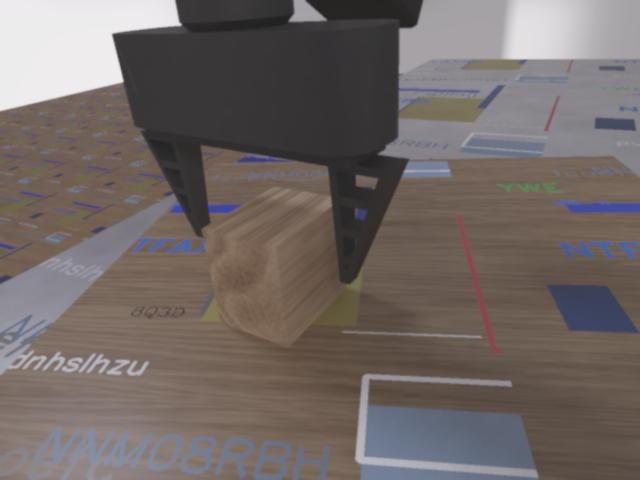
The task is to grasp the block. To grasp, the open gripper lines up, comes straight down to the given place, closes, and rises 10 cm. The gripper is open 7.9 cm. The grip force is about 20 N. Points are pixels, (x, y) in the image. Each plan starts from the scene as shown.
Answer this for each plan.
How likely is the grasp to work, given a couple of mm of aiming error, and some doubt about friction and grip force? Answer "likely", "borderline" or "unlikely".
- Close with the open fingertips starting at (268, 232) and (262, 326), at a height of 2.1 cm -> borderline
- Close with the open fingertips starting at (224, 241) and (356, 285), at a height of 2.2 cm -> likely
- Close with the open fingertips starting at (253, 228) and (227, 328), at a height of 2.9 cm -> unlikely
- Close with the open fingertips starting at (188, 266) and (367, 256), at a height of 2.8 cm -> likely
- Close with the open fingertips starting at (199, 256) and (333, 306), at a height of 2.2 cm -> likely
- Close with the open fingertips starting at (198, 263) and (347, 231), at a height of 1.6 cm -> unlikely
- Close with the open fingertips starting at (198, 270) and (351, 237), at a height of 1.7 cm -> unlikely
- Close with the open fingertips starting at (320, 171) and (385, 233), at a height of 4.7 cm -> unlikely
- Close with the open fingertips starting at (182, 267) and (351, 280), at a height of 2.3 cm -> likely
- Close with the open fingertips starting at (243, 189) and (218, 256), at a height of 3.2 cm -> unlikely
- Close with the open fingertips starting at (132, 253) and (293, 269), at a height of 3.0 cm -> unlikely
